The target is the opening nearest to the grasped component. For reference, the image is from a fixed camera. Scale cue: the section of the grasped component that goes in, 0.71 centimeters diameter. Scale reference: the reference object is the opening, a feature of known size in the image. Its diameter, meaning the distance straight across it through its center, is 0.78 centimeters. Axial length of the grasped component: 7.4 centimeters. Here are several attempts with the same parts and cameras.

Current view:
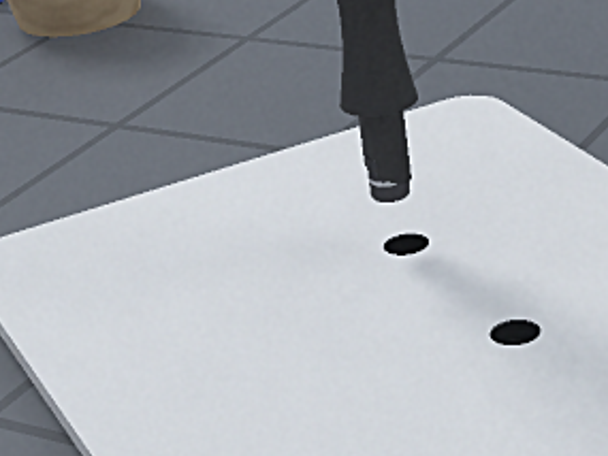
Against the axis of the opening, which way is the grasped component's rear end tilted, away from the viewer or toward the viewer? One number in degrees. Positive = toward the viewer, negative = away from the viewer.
0
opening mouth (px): (406, 244)
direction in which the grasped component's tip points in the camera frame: [0.10, 0.93, 0.36]

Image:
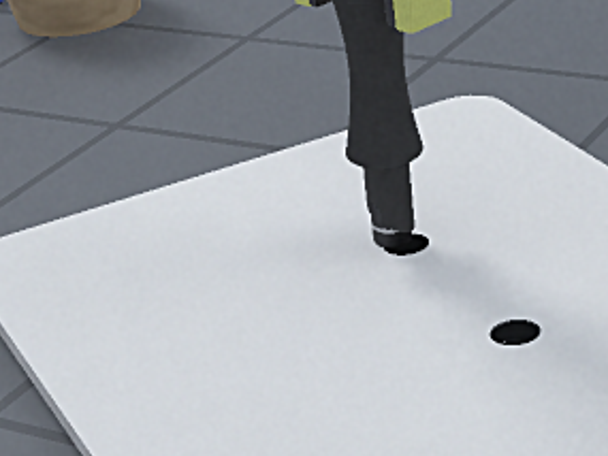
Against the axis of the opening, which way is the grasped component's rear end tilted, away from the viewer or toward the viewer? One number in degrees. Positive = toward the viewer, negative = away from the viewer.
3
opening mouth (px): (406, 244)
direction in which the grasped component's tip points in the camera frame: [0.07, 0.91, 0.41]

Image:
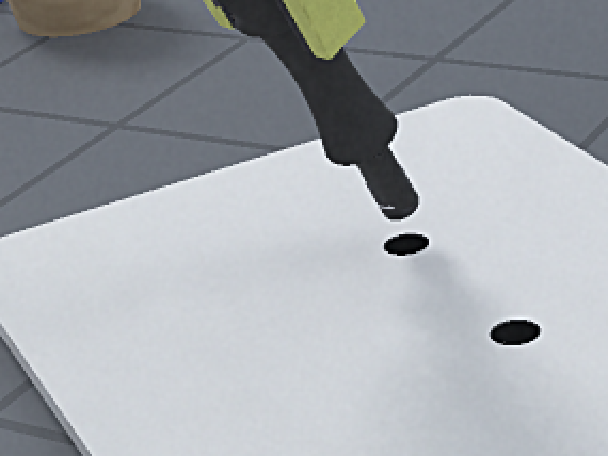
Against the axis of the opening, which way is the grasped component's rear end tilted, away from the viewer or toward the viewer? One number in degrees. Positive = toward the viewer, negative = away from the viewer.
16
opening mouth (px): (406, 244)
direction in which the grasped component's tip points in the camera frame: [0.38, 0.72, 0.58]

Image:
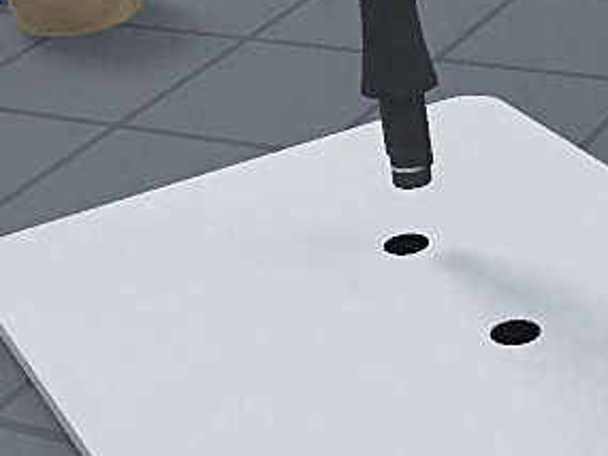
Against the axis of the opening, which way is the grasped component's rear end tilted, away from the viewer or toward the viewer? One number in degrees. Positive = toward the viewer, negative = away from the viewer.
-5
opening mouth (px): (406, 244)
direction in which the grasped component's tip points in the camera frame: [0.13, 0.95, 0.28]

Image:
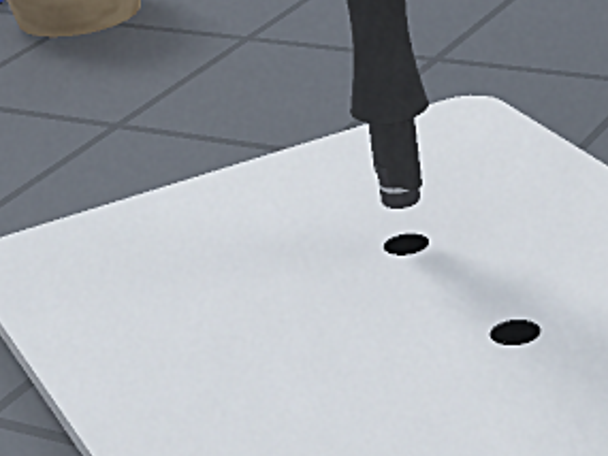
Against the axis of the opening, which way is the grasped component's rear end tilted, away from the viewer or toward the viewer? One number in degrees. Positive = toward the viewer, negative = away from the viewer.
0
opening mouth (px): (406, 244)
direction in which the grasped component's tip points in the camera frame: [0.10, 0.93, 0.36]
